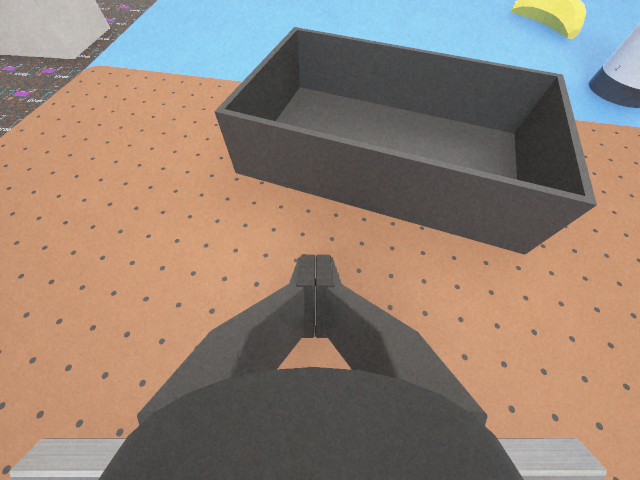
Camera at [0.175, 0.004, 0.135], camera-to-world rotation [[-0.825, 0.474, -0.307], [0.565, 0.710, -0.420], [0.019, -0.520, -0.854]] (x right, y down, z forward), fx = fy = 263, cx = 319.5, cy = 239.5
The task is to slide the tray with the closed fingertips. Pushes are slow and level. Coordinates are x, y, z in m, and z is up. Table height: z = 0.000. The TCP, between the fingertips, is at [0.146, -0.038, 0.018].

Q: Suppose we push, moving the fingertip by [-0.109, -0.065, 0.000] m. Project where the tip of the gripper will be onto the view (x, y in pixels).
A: [391, 128]

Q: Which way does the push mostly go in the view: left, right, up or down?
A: up

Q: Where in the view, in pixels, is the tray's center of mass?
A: [391, 134]

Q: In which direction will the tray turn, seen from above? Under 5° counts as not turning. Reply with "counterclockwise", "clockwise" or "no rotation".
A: no rotation
